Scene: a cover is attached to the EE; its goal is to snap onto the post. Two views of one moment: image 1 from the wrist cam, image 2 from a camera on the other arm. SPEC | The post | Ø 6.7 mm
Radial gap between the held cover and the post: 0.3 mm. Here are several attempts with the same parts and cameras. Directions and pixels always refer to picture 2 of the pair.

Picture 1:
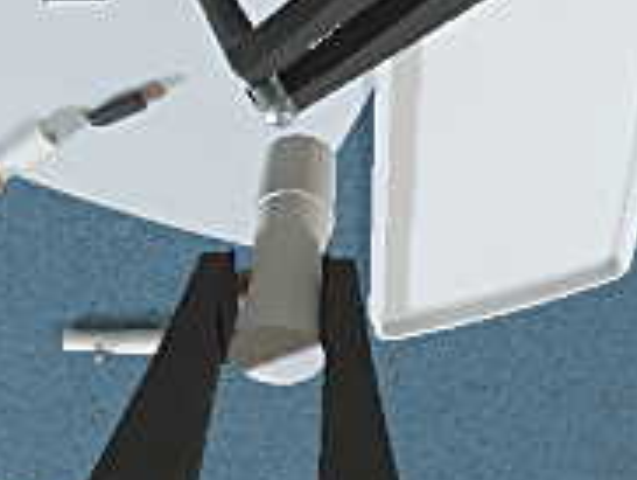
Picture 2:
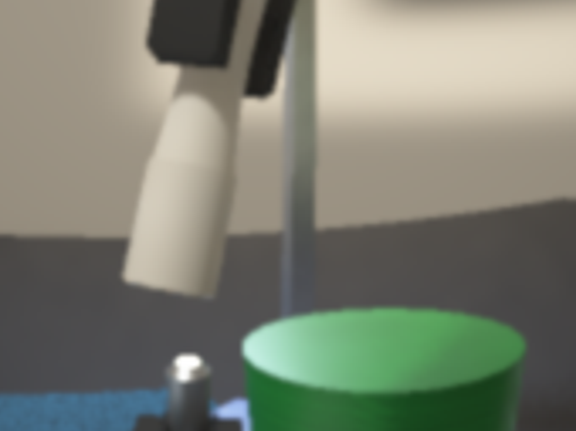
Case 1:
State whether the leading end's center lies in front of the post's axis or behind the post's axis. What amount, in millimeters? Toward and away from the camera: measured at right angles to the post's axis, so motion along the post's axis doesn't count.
2.1 mm behind
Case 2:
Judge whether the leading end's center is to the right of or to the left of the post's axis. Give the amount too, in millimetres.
2.8 mm left
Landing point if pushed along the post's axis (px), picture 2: (170, 356)

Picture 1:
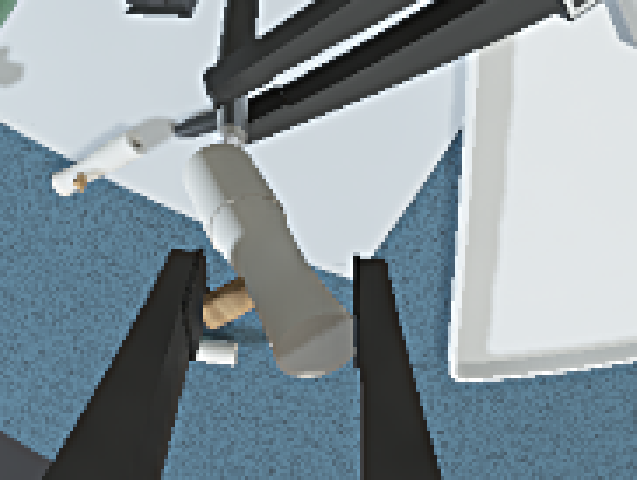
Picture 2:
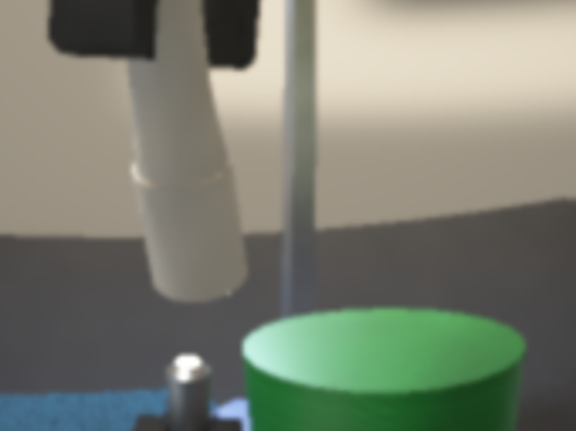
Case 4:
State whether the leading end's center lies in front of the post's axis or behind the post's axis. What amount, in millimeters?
0.8 mm behind
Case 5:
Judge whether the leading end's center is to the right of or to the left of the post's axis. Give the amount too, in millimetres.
2.1 mm right
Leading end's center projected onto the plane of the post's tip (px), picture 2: (201, 360)

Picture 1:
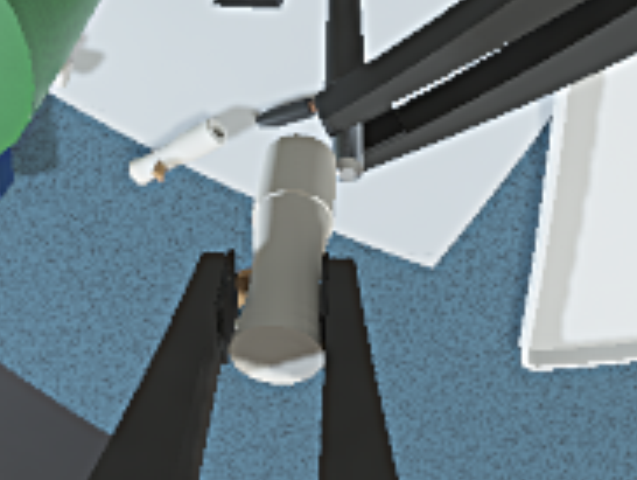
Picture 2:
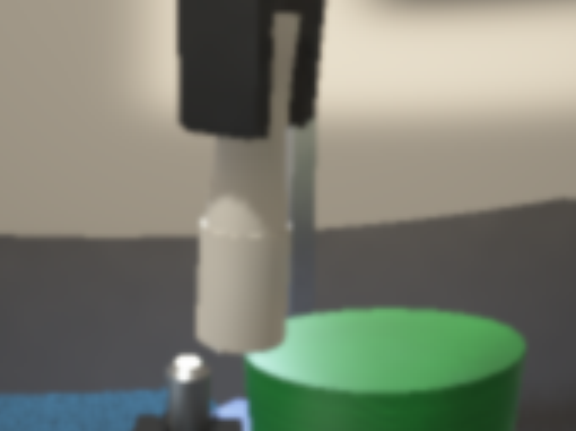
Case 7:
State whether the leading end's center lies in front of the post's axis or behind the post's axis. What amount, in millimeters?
6.0 mm behind
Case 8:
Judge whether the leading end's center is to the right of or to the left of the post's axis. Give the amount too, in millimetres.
8.3 mm right
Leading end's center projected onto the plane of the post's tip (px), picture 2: (240, 347)

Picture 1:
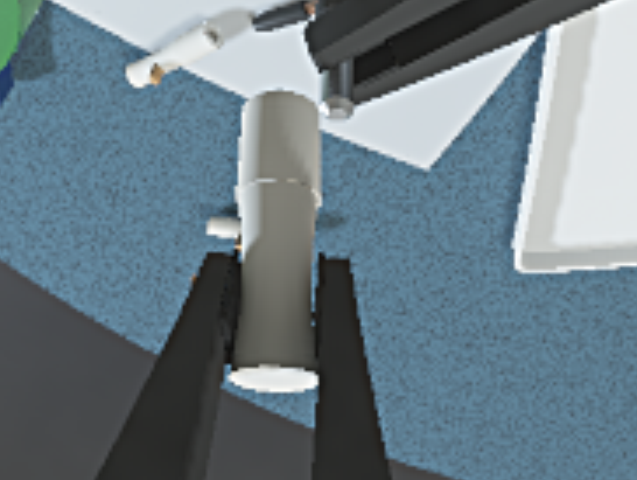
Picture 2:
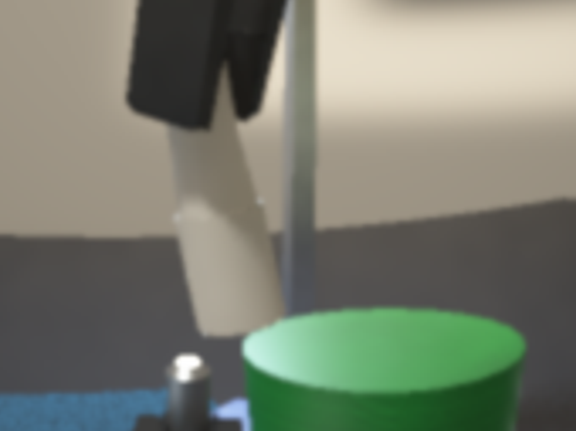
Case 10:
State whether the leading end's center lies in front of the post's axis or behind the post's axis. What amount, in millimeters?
7.1 mm behind
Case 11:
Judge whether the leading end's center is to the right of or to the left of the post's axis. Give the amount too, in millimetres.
8.6 mm right
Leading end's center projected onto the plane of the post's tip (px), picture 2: (242, 344)

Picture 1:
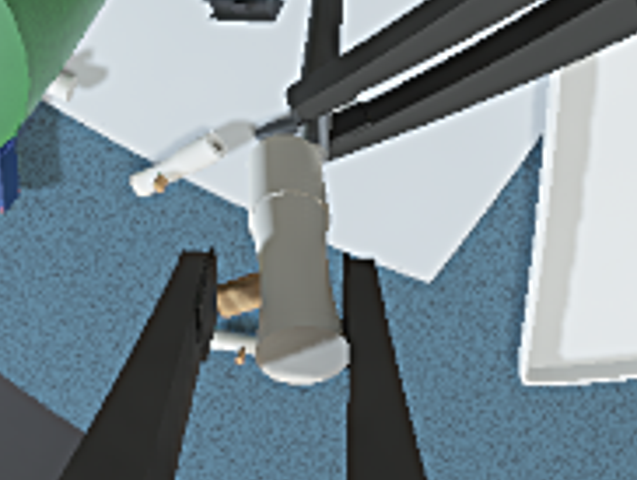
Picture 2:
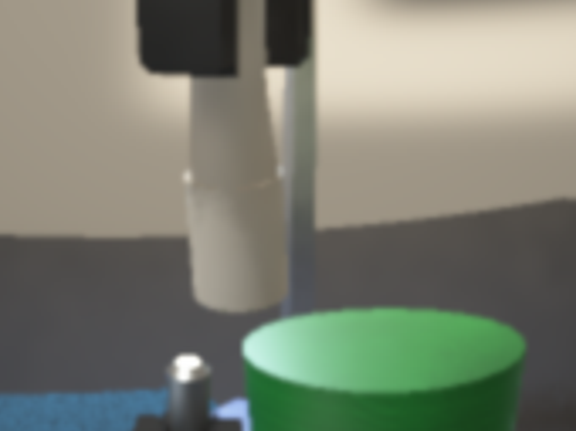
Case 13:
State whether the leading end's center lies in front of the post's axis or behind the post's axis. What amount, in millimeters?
0.7 mm behind
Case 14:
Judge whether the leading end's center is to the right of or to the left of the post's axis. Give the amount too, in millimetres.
8.3 mm right
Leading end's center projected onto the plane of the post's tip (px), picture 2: (242, 360)

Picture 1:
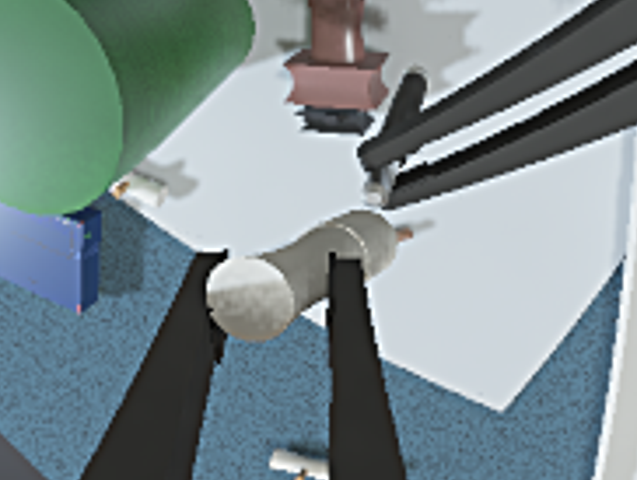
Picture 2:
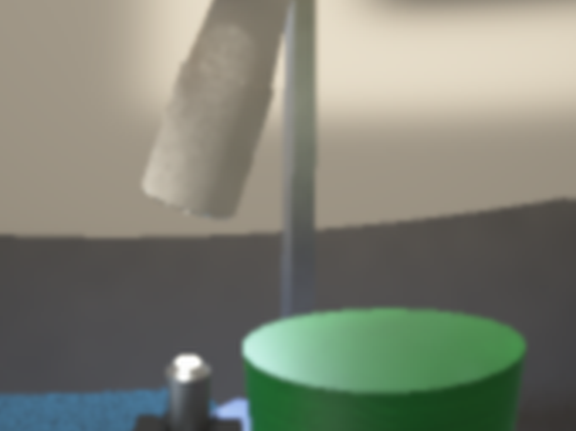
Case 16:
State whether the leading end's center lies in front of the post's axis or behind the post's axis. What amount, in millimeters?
2.0 mm in front
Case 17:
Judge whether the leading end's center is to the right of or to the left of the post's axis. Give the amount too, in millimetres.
0.4 mm right
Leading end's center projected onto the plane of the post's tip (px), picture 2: (190, 367)
